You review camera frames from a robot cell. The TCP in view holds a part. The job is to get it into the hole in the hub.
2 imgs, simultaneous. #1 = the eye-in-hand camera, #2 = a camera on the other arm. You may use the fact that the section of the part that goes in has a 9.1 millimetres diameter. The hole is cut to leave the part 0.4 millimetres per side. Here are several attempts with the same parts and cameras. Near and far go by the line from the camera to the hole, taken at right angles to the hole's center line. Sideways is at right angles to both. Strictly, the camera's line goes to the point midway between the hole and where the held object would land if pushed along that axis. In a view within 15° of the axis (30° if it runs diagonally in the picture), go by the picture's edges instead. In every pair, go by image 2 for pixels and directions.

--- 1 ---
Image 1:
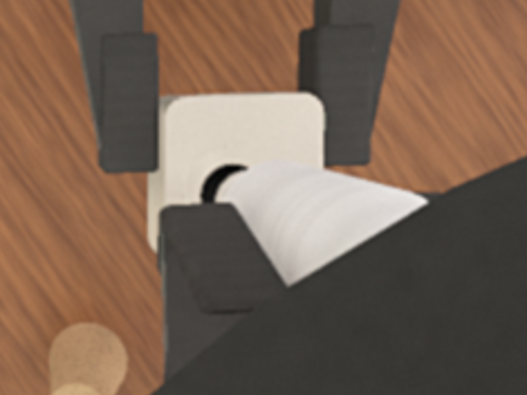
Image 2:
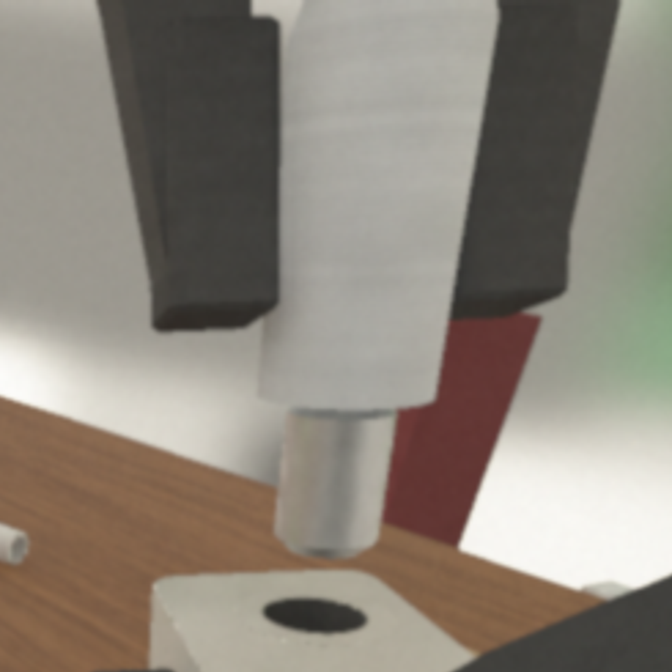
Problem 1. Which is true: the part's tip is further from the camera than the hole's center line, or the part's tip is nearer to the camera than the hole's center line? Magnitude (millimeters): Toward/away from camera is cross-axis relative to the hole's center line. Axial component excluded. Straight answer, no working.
0.0 mm
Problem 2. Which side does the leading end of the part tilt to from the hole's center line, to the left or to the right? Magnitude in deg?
0°
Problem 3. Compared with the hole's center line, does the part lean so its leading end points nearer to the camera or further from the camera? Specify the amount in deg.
0°

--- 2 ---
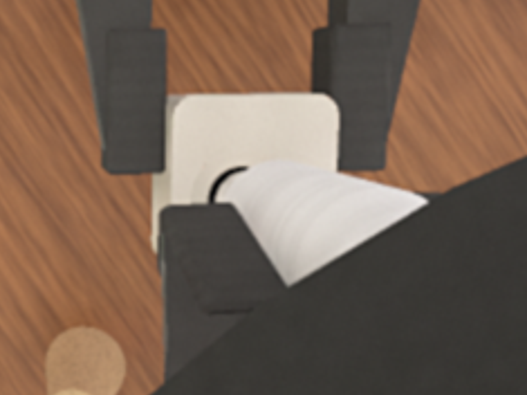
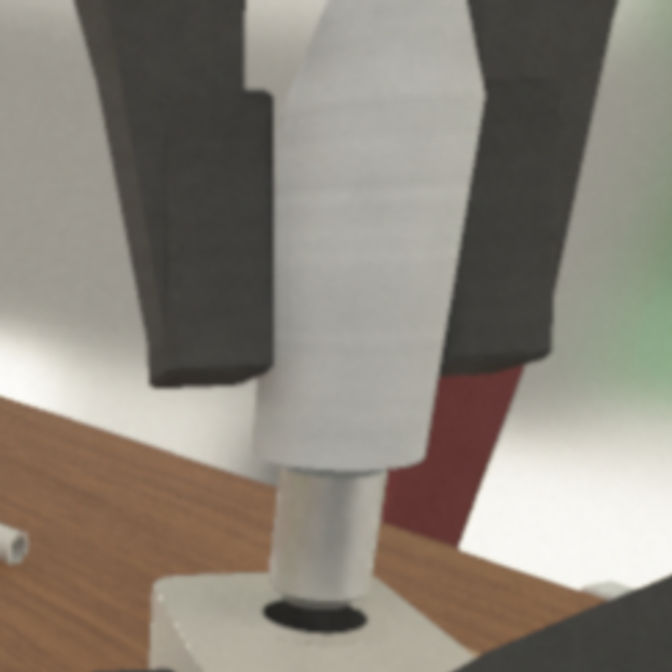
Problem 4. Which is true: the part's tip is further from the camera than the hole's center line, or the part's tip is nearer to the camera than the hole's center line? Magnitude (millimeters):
0.0 mm
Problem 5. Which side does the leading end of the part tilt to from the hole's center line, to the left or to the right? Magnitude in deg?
0°
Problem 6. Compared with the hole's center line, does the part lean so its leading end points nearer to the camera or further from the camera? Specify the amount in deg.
0°
